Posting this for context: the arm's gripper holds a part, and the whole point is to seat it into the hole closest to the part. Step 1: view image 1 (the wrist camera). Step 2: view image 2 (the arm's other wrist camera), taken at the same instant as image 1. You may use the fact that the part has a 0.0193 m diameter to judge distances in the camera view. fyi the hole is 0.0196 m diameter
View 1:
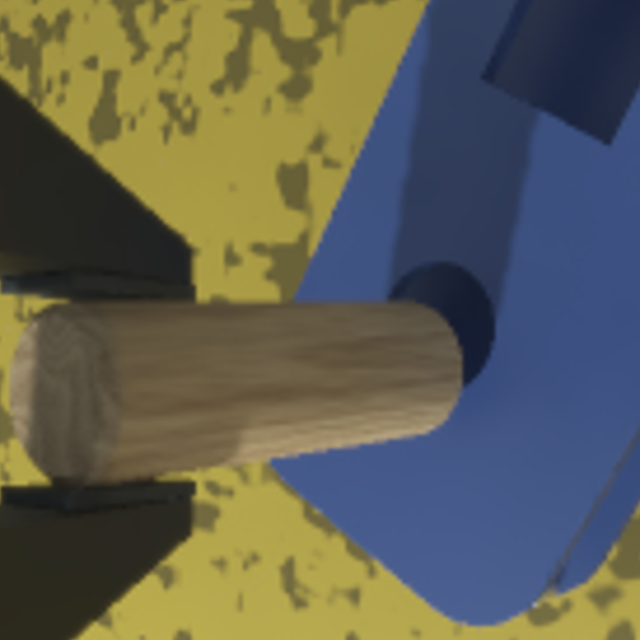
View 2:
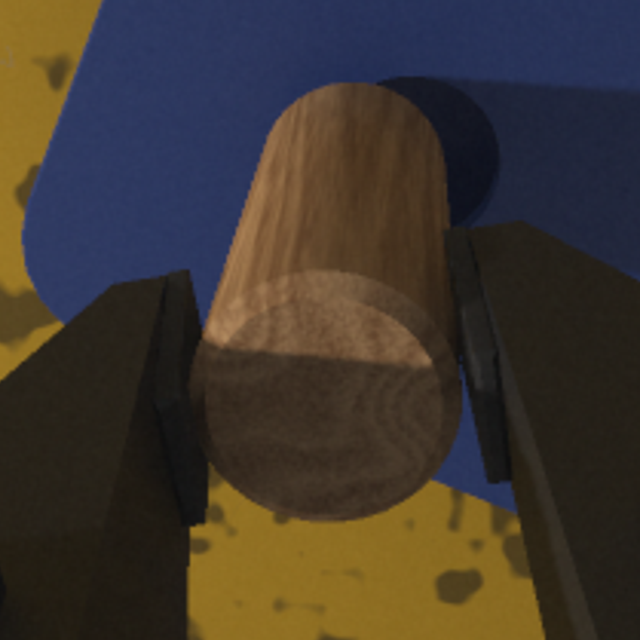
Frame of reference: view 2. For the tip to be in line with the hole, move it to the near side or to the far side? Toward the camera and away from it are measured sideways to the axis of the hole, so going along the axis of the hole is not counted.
far side
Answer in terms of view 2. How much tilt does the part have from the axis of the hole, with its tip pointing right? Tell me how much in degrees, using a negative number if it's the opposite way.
+1
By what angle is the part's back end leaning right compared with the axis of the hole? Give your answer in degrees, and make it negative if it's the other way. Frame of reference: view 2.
-1
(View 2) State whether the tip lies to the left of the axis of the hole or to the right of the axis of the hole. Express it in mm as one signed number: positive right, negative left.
-6.0
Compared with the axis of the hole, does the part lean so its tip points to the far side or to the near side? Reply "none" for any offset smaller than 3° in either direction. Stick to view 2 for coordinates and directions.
none
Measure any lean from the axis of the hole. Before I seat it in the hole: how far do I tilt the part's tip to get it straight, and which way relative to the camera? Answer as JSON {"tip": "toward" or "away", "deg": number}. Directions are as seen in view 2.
{"tip": "toward", "deg": 2}
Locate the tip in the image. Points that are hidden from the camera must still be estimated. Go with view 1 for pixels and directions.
x=412, y=368
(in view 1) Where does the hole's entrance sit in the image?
x=437, y=327
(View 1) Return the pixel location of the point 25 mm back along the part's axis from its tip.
x=297, y=377
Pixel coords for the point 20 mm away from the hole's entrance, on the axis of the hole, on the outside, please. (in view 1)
x=356, y=327
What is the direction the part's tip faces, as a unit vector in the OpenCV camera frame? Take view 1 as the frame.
[0.64, -0.06, 0.77]
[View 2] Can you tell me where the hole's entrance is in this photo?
x=409, y=165
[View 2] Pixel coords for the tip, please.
x=352, y=169
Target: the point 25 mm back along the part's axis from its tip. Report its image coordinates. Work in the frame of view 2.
x=343, y=242
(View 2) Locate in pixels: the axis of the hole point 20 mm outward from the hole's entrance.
x=412, y=225
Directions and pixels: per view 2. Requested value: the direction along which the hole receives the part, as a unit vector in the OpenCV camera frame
[0.06, -0.40, 0.92]
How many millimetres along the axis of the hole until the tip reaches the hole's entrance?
4.4 mm
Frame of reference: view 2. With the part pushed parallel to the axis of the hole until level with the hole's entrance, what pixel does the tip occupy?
x=353, y=157
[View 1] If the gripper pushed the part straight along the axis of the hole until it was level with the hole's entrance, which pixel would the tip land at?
x=428, y=367
